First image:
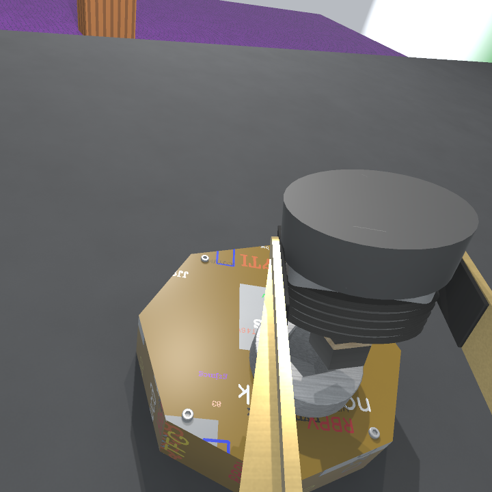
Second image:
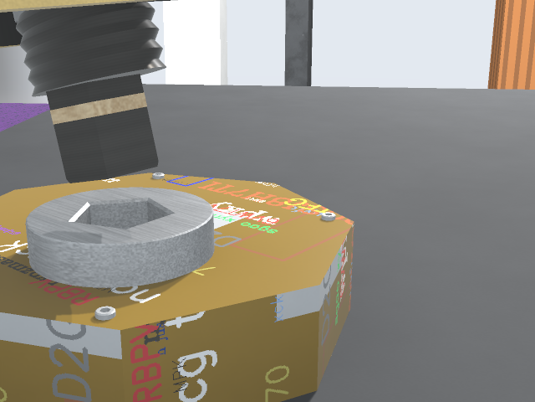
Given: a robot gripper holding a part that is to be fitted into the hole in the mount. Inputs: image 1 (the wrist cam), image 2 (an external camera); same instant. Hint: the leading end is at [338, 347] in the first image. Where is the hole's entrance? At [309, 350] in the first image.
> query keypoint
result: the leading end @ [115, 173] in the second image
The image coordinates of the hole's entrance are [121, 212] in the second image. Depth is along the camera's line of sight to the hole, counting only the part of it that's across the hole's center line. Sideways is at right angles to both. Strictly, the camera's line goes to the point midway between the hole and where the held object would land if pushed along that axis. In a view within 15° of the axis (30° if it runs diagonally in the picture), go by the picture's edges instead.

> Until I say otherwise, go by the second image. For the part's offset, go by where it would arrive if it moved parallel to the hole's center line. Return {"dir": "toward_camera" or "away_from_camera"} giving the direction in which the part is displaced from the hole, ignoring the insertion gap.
{"dir": "toward_camera"}
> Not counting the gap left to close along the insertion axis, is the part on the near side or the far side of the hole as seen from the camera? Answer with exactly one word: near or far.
near
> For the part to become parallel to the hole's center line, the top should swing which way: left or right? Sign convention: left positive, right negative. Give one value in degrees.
-9
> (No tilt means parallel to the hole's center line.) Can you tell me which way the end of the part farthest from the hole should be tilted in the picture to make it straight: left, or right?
Right
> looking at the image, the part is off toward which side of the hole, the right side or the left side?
the left side
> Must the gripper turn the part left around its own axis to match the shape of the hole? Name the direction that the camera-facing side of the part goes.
no
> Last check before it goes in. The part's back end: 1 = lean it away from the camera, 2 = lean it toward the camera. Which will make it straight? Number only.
2
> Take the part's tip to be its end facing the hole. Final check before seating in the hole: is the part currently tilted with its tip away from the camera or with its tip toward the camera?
It is tilted with its tip 10° toward the camera.
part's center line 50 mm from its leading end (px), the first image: [360, 267]
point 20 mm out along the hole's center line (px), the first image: [324, 324]
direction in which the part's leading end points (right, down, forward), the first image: [0.00, 0.74, 0.67]
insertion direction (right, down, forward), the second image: [0.00, 0.96, 0.29]
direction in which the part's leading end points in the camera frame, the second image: [0.18, 0.97, 0.16]
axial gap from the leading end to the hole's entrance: 14 mm
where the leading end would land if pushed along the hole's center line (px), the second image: [118, 223]
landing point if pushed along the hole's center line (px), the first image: [326, 365]
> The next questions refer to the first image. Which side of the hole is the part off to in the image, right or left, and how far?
Right, 10 mm
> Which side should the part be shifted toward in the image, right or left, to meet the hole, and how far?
Left, 10 mm
